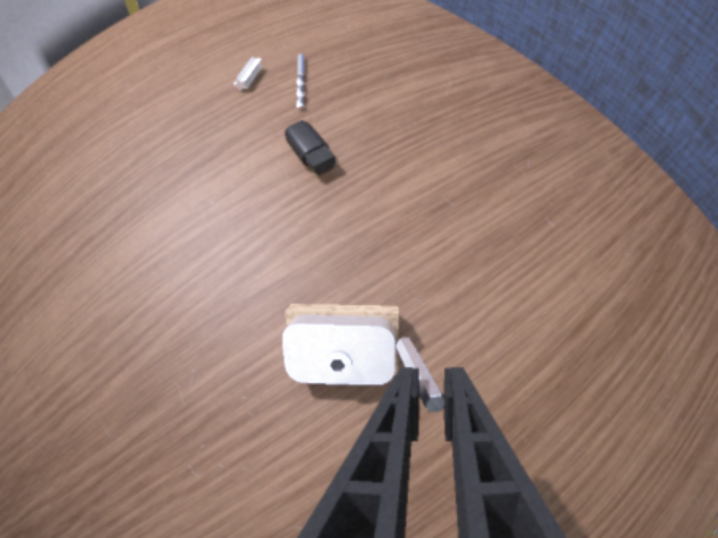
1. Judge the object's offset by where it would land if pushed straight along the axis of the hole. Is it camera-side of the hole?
Yes.

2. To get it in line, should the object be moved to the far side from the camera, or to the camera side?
To the far side from the camera, 21.4 mm.

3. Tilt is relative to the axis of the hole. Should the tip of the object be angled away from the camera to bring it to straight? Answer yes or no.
no

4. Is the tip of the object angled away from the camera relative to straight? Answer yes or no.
yes

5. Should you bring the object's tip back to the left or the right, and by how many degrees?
The right, 9°

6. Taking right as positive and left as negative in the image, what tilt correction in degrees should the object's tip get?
9°

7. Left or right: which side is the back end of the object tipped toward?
Right

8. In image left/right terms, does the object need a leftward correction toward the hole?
Yes

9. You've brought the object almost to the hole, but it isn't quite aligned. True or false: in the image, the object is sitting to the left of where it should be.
False

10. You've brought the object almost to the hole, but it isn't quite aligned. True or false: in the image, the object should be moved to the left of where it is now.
True
